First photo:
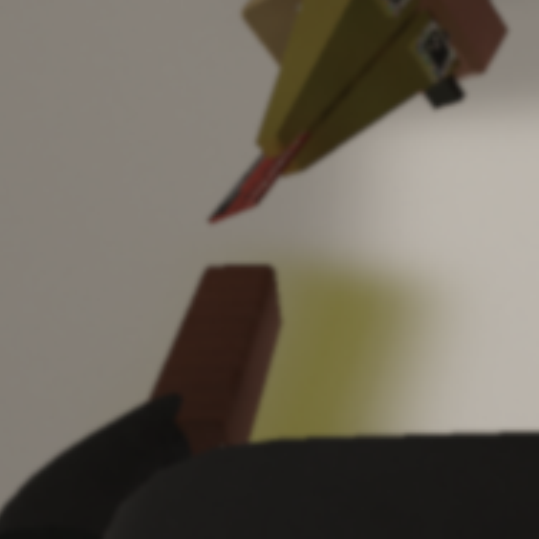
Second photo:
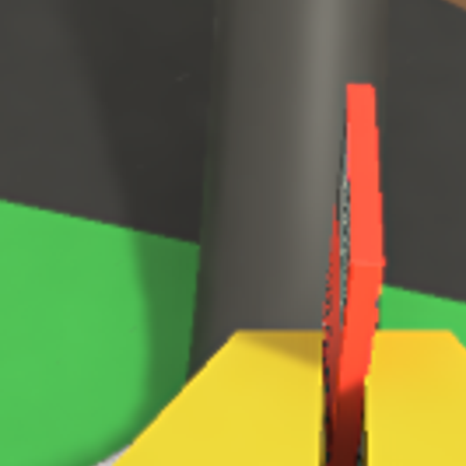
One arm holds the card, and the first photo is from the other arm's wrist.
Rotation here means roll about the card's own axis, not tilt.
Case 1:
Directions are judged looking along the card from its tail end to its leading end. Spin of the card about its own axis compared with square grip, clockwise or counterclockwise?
Clockwise
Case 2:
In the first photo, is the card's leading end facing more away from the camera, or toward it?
Toward
